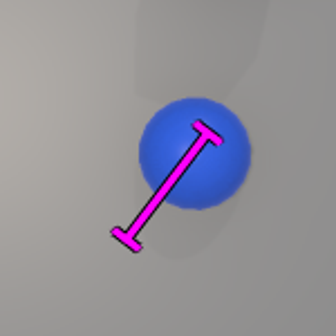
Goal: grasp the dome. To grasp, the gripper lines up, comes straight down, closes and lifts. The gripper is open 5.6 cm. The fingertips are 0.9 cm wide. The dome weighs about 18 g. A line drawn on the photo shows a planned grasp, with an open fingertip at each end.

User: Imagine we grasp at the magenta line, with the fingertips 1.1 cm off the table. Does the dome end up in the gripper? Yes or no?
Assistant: No
